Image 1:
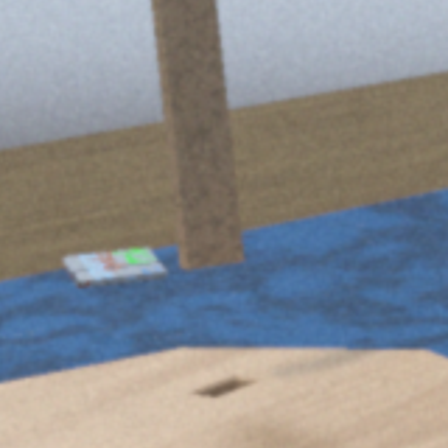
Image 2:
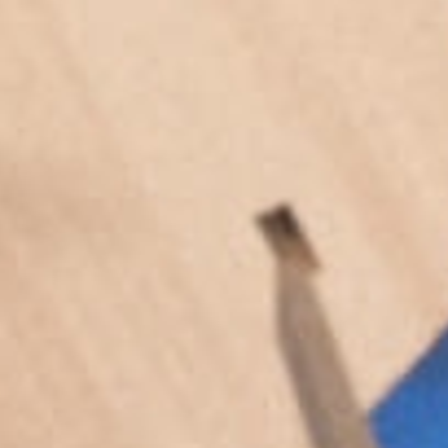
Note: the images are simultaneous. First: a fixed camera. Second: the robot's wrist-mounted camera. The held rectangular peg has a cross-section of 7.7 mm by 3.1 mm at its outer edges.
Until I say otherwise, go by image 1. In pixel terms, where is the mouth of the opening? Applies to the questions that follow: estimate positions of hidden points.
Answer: [225, 386]

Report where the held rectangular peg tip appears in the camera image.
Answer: [212, 265]

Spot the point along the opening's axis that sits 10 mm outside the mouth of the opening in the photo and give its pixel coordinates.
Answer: [219, 311]

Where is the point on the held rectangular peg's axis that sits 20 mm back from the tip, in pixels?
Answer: [195, 109]

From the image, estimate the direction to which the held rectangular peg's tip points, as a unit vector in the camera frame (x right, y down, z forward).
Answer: [0.09, 0.98, 0.16]

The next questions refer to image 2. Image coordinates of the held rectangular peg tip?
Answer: [289, 297]

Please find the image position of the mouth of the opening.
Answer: [287, 245]

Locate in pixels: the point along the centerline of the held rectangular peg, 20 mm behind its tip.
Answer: [319, 382]

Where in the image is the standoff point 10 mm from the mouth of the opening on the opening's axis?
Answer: [290, 279]

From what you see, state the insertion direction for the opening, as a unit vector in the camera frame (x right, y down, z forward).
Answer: [-0.09, -0.19, 0.98]

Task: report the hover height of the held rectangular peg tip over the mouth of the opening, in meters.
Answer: 0.0163

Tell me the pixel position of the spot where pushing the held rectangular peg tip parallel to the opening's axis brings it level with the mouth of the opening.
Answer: [284, 240]

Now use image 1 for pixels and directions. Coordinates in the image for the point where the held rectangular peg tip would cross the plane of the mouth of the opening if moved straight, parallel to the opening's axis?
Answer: [222, 387]

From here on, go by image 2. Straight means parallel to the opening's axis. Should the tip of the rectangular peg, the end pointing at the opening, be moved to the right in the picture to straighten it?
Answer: Yes

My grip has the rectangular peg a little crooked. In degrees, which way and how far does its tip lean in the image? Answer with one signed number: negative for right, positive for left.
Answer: 5.8°

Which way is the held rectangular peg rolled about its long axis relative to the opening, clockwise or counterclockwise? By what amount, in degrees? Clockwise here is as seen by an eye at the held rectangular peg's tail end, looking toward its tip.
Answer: 26.4 degrees clockwise

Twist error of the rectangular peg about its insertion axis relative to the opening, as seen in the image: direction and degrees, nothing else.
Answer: clockwise 26.4°

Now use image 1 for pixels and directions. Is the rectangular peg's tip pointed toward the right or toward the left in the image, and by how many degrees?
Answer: Toward the right, 1.6°

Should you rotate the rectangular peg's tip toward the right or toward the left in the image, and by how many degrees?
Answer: Toward the left, 1.6°

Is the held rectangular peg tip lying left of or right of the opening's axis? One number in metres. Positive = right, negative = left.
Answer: -0.0004
